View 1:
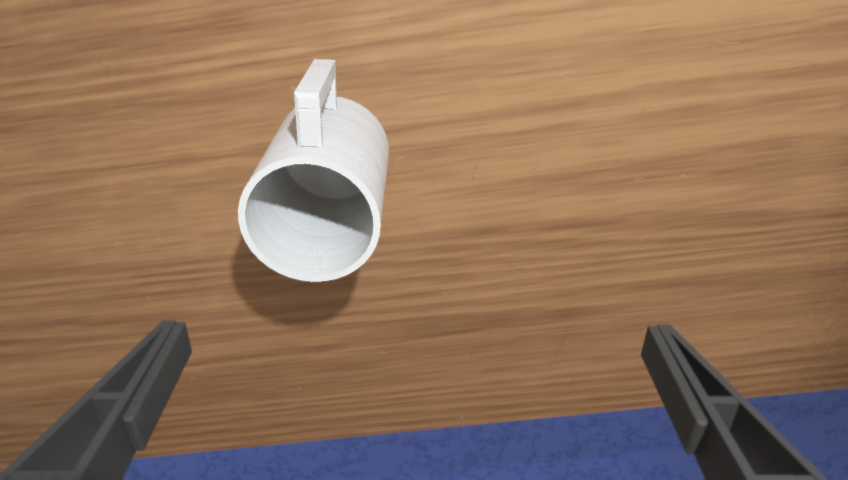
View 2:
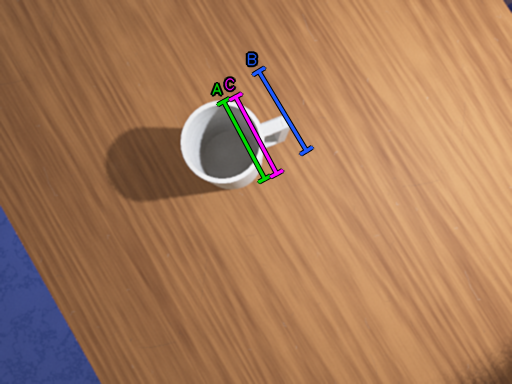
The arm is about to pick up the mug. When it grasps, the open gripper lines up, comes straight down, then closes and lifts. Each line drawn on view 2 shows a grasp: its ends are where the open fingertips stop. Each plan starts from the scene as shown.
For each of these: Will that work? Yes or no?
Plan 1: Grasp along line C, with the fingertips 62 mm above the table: Yes
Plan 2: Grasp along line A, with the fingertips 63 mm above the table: Yes
